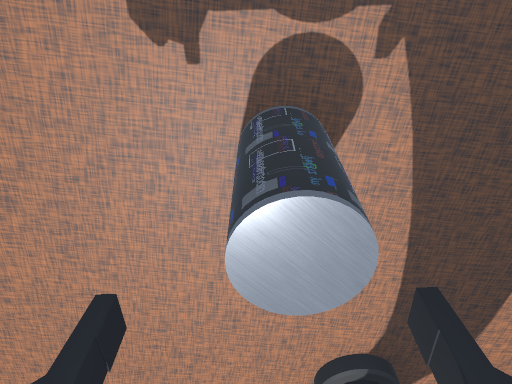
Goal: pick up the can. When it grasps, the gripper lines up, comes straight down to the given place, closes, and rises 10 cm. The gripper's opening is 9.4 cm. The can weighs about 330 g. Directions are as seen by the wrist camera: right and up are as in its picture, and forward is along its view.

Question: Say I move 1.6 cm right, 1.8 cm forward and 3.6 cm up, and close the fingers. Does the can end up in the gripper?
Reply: No.
